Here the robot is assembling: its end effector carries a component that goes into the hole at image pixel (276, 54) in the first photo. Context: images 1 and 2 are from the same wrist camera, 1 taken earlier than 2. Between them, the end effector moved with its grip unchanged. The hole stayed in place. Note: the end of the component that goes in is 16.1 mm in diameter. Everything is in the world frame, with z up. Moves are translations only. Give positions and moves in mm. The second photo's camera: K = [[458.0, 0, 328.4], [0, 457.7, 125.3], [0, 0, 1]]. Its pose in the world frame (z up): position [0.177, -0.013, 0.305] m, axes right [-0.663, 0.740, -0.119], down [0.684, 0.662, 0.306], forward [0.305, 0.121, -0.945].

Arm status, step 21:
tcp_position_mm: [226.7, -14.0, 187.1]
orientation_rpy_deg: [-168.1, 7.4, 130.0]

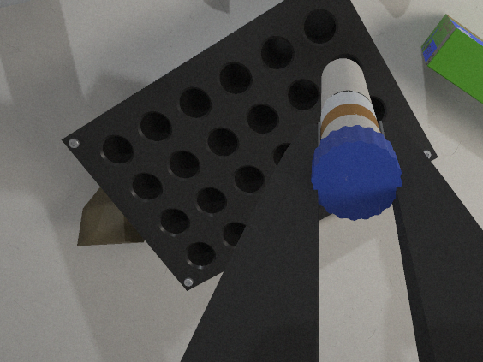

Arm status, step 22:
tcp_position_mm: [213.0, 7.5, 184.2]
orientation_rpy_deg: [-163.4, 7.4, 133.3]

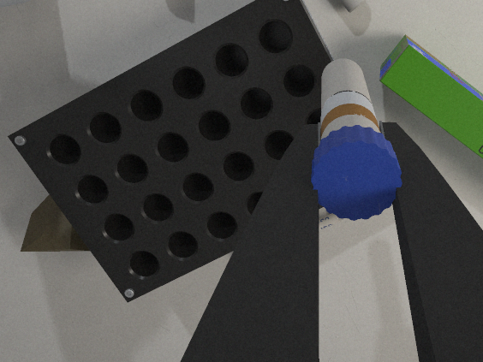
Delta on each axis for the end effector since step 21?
[-13.7, 21.5, -2.9]
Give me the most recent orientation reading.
[-163.4, 7.4, 133.3]
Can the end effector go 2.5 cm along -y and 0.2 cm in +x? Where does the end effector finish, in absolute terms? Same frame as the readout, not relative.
[215.0, -17.5, 184.2]
